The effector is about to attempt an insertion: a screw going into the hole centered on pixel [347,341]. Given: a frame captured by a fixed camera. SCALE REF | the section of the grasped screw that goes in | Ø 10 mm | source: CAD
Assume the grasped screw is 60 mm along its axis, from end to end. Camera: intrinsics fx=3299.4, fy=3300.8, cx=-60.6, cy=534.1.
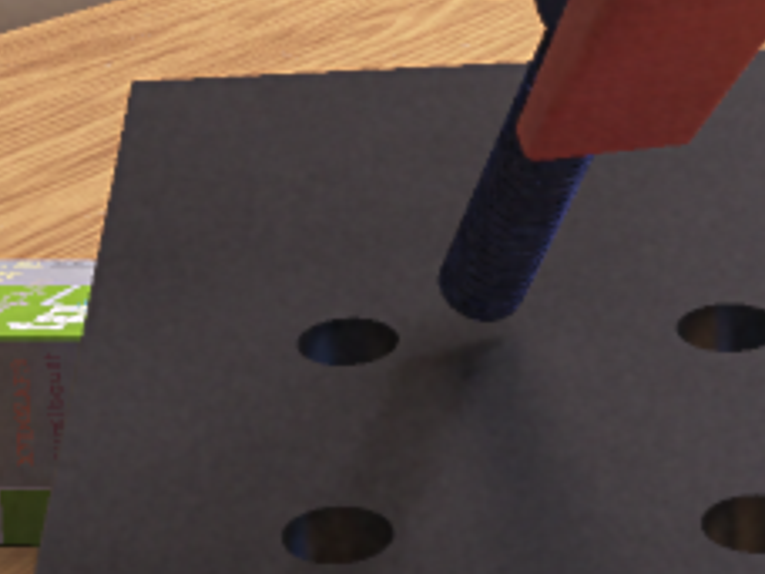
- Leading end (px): (480, 286)
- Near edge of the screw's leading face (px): (476, 322)
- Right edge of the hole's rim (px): (398, 339)
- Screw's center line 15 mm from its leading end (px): (515, 211)
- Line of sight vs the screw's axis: 35°
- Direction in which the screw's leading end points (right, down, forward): [-0.10, 0.46, 0.88]
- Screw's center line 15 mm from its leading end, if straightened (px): (476, 162)
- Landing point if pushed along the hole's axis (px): (481, 316)

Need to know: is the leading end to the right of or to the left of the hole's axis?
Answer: Right

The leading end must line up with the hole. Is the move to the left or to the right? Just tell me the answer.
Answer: Left

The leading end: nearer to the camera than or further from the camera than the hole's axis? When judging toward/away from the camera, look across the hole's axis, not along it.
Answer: Further

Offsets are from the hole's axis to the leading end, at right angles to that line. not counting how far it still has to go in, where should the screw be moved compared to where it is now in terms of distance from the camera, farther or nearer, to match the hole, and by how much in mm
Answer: nearer, 4.4 mm

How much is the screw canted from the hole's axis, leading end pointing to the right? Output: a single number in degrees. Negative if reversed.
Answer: -14

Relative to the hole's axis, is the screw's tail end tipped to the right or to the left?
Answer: Right

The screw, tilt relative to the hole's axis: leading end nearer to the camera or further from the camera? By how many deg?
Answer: 31° further
